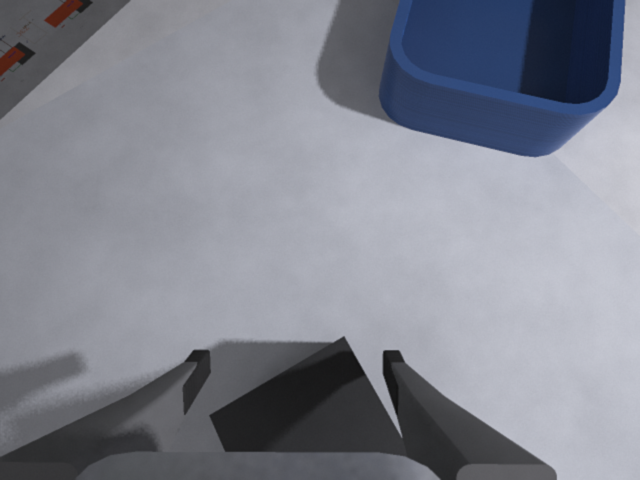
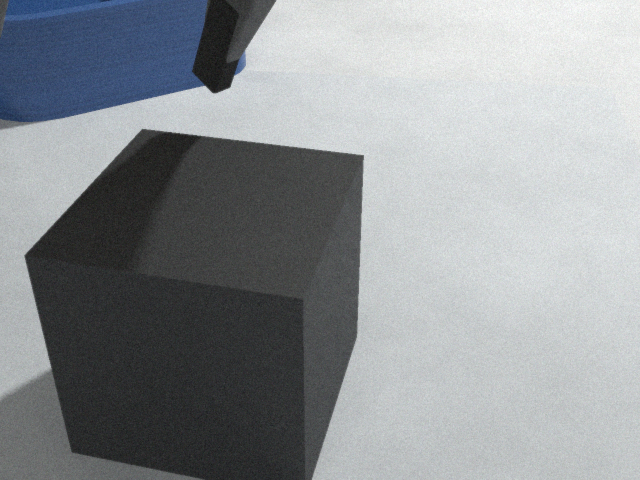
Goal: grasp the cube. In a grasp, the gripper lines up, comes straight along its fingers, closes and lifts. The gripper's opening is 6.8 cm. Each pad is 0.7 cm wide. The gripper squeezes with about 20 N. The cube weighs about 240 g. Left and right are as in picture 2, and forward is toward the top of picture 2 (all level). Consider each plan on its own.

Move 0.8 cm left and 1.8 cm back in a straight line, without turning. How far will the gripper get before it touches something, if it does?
All the way

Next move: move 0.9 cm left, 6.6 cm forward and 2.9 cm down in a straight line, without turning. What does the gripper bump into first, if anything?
Nothing
